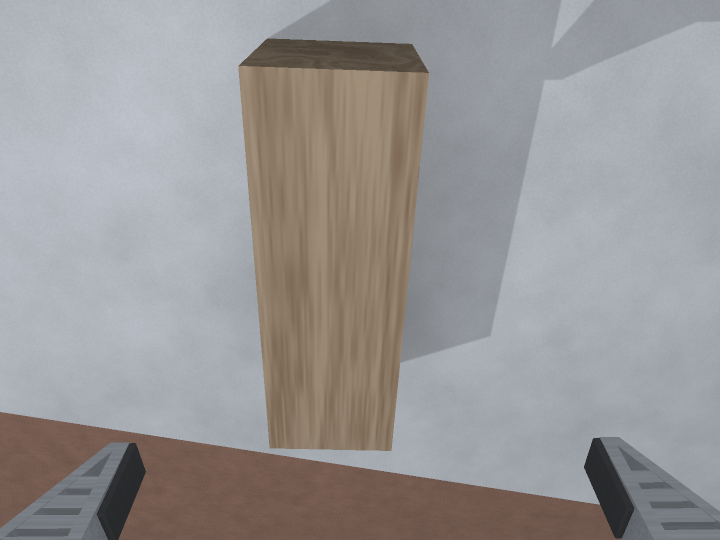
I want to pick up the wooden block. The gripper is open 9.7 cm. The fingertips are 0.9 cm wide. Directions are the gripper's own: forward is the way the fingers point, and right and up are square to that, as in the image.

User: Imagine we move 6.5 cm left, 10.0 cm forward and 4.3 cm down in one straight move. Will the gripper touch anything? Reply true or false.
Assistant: true

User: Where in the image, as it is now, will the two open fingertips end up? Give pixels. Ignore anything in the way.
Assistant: (95, 331) and (323, 328)

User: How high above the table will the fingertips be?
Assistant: 2.5 cm
